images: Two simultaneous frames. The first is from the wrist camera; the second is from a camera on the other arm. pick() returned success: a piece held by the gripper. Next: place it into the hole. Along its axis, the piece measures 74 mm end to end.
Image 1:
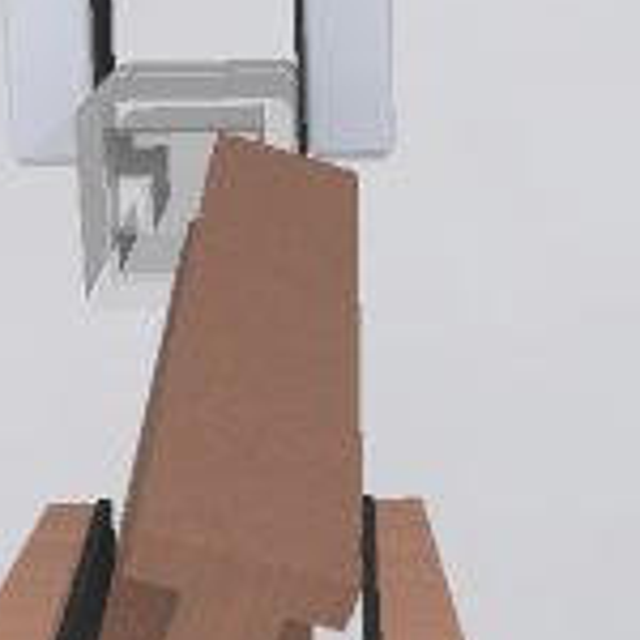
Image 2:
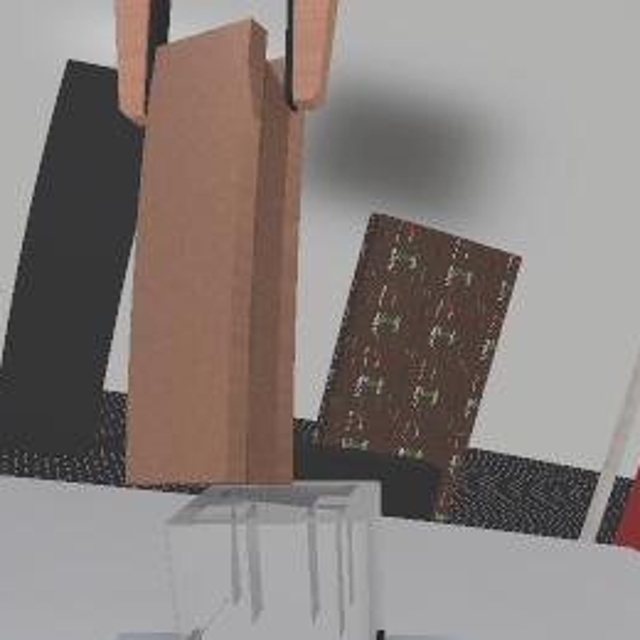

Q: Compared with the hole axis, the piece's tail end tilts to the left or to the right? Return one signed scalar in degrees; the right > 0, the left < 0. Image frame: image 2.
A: 4

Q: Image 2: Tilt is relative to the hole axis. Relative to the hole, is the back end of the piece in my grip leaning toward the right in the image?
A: Yes

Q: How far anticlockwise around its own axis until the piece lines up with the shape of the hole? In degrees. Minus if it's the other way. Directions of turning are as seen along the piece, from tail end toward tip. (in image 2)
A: 19

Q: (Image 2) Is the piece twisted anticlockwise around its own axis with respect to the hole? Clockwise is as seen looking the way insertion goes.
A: No

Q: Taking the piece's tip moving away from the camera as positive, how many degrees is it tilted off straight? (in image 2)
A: -13°

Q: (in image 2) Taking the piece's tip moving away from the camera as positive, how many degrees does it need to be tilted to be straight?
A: 13°

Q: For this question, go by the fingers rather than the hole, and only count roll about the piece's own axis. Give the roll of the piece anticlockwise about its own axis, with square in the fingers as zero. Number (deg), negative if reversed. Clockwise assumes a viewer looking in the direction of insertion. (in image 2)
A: -19

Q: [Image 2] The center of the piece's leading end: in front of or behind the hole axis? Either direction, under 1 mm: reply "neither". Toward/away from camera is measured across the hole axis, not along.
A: Behind
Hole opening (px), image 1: [186, 205]
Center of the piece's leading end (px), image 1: [267, 211]
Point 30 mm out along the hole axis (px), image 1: [158, 276]
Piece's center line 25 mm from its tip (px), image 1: [256, 315]
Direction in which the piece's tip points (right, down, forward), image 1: [0.01, -0.41, 0.91]
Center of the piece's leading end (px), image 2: [210, 483]
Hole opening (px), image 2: [280, 500]
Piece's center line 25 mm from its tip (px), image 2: [214, 325]
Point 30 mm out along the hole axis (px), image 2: [272, 304]
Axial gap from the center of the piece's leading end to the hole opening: 0.28 cm
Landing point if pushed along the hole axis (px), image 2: [211, 501]
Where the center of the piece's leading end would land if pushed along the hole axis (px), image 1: [268, 205]

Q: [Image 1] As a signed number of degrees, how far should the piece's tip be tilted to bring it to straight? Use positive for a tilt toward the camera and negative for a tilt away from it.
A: -13°

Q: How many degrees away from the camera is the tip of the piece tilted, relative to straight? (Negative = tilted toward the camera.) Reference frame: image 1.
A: -13°
